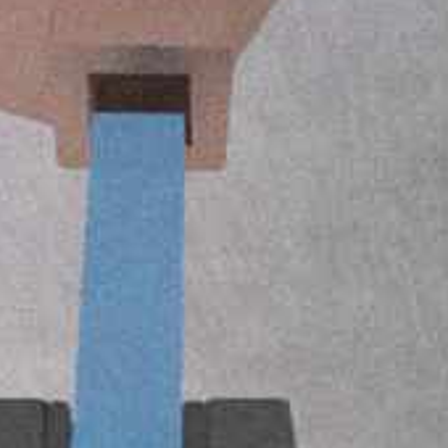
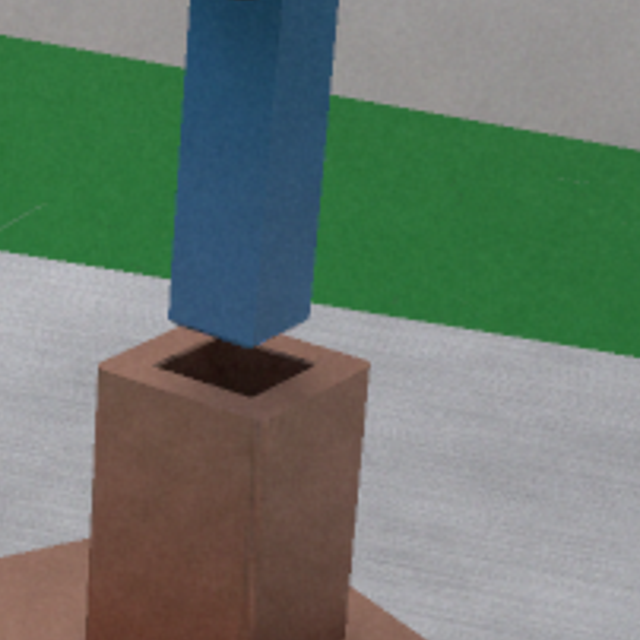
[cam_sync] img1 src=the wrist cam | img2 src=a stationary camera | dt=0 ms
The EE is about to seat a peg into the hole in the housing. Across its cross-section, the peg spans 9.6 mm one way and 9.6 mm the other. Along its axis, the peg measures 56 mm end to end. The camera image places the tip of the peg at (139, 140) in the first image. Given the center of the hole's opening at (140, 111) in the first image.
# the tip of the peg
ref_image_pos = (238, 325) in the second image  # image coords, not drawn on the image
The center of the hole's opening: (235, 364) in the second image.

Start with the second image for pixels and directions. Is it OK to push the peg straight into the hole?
Yes. It's lined up and straight, so guide it straight in.
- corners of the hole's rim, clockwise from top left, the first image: (87, 74), (192, 76), (189, 146), (92, 145)
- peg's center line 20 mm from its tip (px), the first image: (133, 295)
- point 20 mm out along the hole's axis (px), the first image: (135, 260)
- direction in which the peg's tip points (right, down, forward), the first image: [0.02, -0.86, 0.51]
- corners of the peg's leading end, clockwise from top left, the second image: (176, 325), (227, 302), (299, 325), (250, 349)
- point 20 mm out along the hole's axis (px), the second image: (249, 163)
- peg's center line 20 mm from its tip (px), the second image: (255, 121)
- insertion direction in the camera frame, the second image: [-0.06, 0.92, 0.40]
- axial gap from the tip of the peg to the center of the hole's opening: 0.0040 m
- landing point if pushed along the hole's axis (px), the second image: (235, 364)
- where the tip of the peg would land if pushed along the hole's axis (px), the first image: (140, 112)
